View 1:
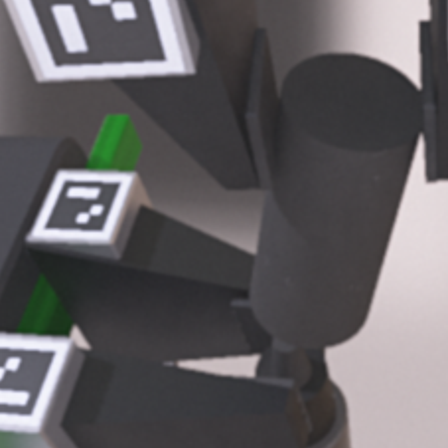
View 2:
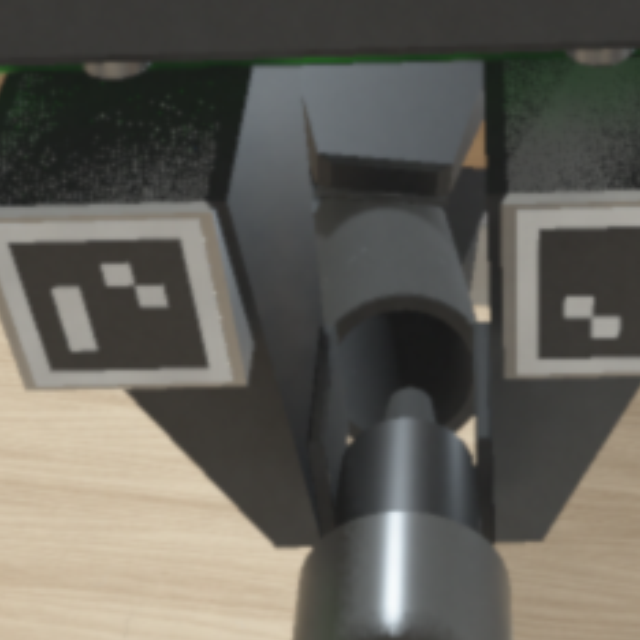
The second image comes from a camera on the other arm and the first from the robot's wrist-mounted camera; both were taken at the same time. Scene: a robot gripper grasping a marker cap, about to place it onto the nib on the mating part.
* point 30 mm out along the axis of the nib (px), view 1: [268, 241]
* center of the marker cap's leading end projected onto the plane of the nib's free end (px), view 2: [400, 442]
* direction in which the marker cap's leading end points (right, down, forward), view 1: [-0.18, 0.71, 0.68]
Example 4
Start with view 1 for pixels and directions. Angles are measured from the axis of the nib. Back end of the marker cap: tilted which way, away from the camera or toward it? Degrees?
Away from the camera, 2.5°
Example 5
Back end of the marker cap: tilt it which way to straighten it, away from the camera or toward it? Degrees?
Toward the camera, 2.5°
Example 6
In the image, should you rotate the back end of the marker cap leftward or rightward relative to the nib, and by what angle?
Leftward, 12.5°
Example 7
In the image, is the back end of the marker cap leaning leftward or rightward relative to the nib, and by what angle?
Rightward, 12.5°
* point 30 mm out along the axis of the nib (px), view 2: [414, 258]
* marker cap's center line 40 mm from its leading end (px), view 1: [347, 130]
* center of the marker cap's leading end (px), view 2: [402, 376]
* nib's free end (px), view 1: [285, 340]
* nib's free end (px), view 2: [410, 405]
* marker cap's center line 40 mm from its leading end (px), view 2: [381, 256]
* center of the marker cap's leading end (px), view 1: [310, 299]
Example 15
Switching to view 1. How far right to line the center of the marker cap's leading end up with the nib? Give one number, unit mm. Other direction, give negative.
-5.4
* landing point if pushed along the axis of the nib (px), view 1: [315, 336]
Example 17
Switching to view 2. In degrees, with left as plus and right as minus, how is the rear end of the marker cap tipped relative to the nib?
+5.3°
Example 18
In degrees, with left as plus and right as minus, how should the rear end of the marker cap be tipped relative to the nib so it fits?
-5.3°
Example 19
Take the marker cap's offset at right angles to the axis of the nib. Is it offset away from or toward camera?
Away
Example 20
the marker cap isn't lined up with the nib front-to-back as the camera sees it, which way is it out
back, away from the camera
